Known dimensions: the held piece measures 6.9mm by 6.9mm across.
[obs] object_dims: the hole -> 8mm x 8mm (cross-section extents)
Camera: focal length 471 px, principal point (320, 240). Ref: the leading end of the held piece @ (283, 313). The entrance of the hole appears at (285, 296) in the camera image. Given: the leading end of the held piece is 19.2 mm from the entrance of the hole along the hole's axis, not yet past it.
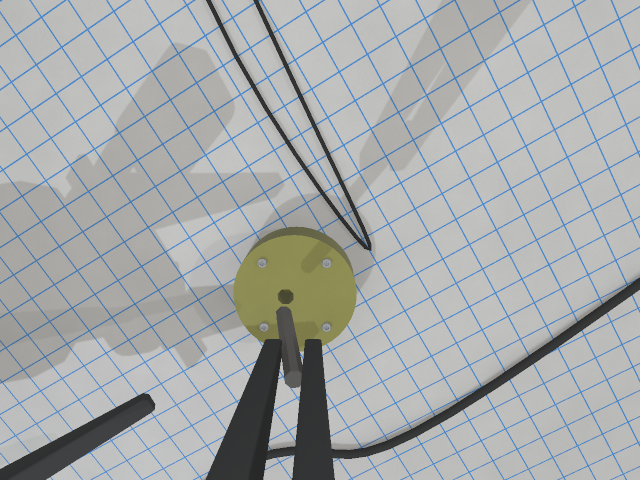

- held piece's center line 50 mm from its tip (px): (293, 370)
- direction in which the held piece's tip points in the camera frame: [-0.14, -0.27, 0.95]
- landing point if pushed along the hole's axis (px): (286, 298)

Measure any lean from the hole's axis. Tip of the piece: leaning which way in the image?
Left
